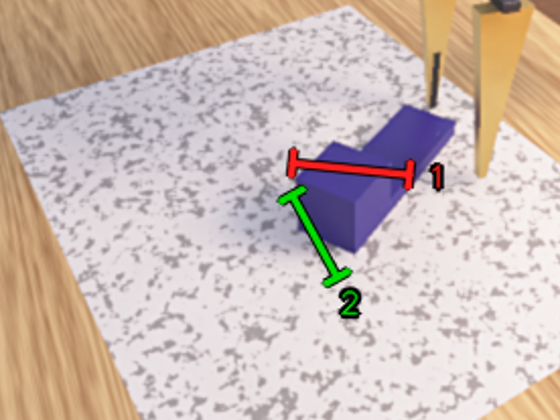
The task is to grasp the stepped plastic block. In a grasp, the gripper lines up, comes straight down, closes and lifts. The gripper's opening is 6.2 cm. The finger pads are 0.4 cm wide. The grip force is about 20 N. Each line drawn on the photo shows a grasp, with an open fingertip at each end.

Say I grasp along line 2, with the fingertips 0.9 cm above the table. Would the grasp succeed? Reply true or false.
false
